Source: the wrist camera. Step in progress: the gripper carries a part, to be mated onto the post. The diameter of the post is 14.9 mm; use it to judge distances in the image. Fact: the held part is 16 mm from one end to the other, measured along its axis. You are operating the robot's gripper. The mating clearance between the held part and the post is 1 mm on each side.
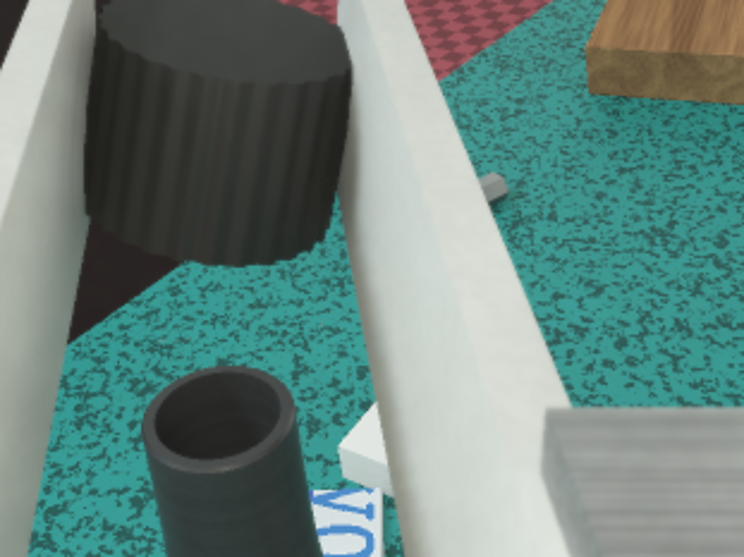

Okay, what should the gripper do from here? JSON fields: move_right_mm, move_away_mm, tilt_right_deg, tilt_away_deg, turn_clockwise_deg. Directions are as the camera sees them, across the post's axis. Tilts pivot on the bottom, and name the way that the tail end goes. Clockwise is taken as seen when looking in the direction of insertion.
{"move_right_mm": -2.3, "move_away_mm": 3.4, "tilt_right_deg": -17, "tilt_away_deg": -2, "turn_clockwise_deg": 0}

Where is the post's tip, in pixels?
[217, 413]

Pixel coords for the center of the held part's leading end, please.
[203, 199]

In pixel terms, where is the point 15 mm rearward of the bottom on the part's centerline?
[228, 38]

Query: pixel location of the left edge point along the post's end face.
[140, 429]

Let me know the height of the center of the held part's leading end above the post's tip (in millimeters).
24.9 mm

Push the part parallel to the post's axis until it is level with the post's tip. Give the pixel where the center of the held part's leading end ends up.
[245, 432]
